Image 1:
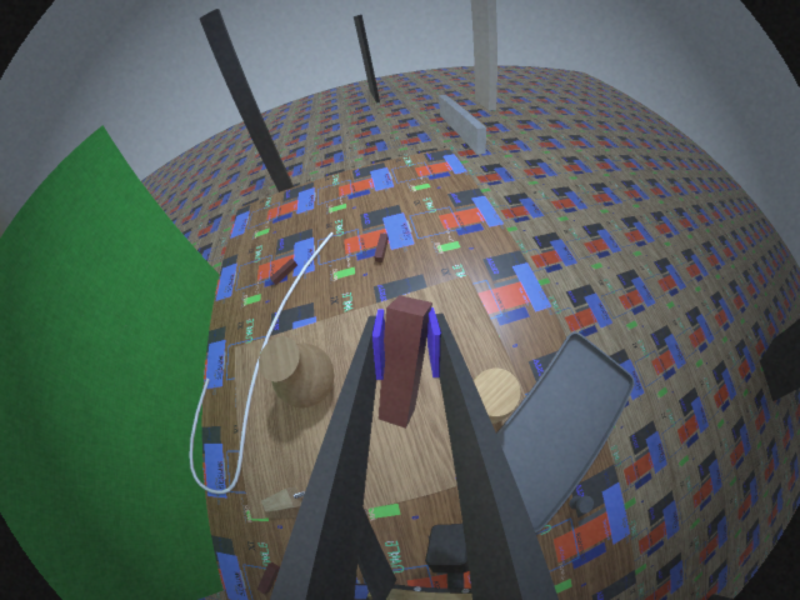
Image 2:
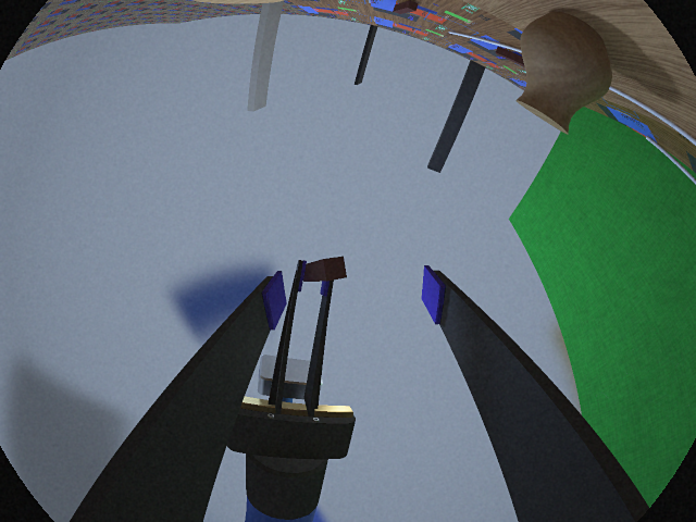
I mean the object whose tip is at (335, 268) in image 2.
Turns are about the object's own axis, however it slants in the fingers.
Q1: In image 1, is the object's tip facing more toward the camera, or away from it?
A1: away

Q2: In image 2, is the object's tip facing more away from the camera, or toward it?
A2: toward

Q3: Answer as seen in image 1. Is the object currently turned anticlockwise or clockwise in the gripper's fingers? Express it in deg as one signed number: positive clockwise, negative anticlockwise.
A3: 20

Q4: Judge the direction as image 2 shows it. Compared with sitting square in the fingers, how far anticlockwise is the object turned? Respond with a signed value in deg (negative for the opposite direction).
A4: 20
